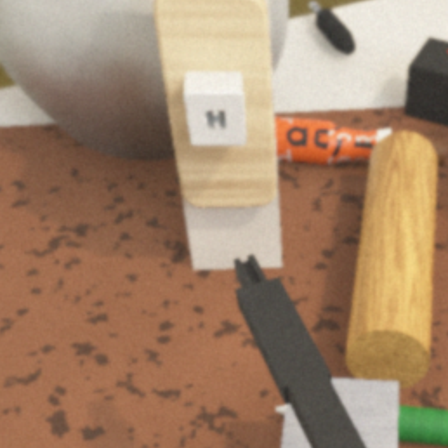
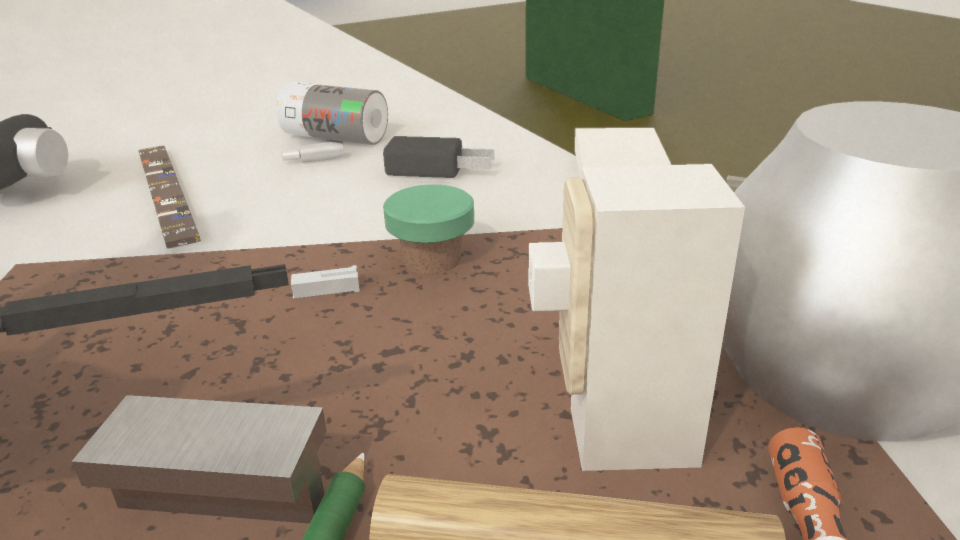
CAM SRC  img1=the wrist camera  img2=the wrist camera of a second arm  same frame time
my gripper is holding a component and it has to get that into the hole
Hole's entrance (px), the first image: [216, 120]
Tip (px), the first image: [244, 264]
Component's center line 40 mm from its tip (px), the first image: [317, 407]
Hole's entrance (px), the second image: [530, 276]
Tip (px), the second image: [287, 274]
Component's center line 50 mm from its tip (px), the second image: [73, 308]
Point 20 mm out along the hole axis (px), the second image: [455, 278]
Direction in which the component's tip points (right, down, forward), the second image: [0.95, -0.16, 0.26]
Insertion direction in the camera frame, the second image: [1.00, -0.03, 0.00]
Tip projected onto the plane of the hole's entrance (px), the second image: [532, 267]
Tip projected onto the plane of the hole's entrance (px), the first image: [239, 94]

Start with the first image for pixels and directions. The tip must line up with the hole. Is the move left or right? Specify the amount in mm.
Left, 5.7 mm

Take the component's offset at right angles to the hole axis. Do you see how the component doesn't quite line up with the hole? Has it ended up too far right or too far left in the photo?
It's ended up too far right.

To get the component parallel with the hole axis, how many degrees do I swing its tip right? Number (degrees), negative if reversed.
17

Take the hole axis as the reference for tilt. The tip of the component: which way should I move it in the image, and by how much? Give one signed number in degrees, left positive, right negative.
-17°

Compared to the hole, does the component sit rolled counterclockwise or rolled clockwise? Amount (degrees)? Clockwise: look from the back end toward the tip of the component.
Counterclockwise, 3°

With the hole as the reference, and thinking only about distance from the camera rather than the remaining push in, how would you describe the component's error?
Closer to the camera than the target
